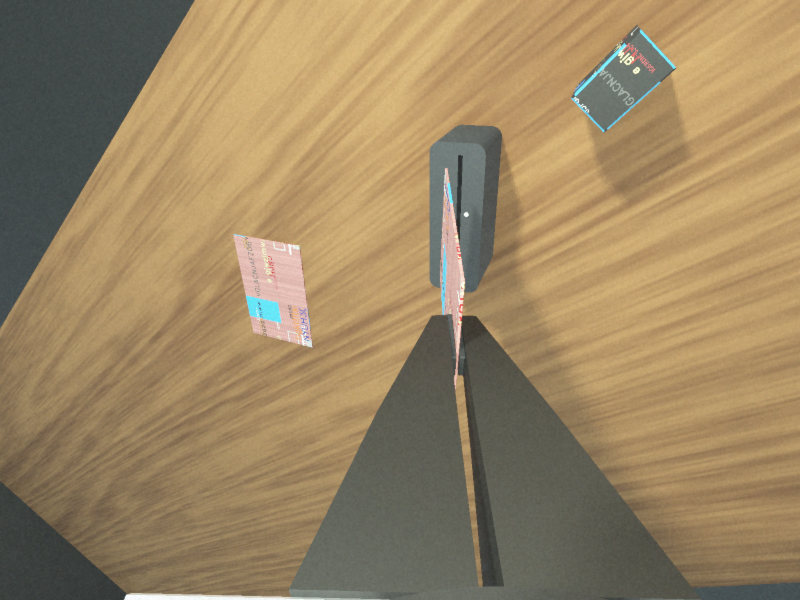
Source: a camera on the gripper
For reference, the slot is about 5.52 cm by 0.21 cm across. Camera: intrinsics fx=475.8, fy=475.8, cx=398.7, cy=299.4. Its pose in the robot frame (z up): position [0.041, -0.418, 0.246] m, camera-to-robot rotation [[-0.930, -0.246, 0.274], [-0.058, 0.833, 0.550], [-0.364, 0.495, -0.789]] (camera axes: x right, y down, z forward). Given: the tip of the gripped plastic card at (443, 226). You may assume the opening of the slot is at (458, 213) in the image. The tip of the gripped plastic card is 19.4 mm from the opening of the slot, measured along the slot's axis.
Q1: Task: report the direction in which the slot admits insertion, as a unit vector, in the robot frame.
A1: [0.00, 0.00, -1.00]
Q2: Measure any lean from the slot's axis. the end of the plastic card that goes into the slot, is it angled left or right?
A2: left
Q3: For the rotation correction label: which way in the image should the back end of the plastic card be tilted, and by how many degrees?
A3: Left, 19.7°
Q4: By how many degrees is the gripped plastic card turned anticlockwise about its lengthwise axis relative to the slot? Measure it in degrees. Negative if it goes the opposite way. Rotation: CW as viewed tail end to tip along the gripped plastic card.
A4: -2.1
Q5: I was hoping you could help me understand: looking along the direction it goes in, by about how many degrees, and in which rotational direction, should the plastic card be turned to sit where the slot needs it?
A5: 2.1° counterclockwise
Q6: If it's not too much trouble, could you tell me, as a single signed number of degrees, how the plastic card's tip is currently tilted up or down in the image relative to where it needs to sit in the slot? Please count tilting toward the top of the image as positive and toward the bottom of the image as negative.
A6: +3.5°
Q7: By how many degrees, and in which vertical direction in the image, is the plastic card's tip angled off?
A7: 3.5° up
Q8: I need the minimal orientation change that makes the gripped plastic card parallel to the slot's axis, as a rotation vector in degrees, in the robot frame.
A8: [2, 20, 0]
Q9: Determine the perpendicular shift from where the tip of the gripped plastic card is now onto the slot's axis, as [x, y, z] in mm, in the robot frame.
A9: [-1.8, 0.6, 0.0]
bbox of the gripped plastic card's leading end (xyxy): [440, 171, 447, 275]
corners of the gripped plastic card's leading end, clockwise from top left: (444, 171), (447, 171), (441, 275), (440, 275)
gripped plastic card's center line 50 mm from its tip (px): (449, 289)
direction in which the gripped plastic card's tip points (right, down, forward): [0.03, -0.58, 0.81]
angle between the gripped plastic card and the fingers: 0.0 deg
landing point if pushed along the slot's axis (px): (455, 211)
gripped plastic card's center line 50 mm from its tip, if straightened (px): (403, 278)
